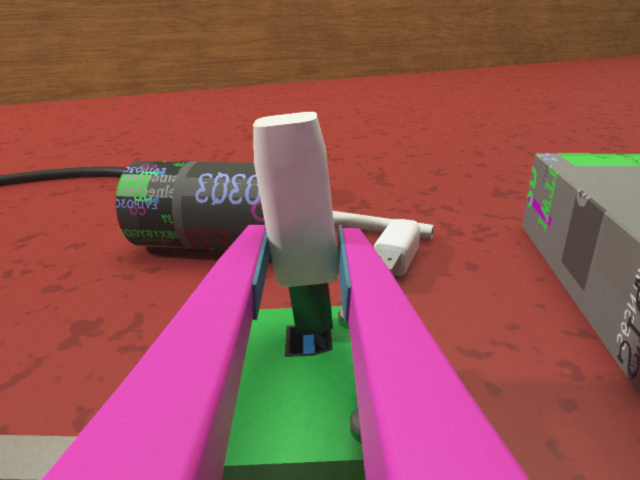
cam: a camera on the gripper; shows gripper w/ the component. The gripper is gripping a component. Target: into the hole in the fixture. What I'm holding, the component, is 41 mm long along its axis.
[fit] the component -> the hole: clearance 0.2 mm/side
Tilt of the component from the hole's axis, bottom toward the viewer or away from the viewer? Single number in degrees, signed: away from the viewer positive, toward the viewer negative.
+1
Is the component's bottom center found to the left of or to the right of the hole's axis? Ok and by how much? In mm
1.5 mm right
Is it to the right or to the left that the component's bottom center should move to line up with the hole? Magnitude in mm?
1.5 mm left
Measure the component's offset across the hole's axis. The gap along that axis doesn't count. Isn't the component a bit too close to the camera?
No
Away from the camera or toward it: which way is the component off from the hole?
away
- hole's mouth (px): (308, 339)
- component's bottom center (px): (315, 322)
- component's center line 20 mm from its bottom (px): (302, 235)
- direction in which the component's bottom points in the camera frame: [0.11, 0.89, 0.43]
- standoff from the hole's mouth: 1.8 mm
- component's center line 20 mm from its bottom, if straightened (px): (311, 233)
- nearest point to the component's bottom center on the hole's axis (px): (308, 332)
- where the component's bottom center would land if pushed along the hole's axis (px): (315, 330)
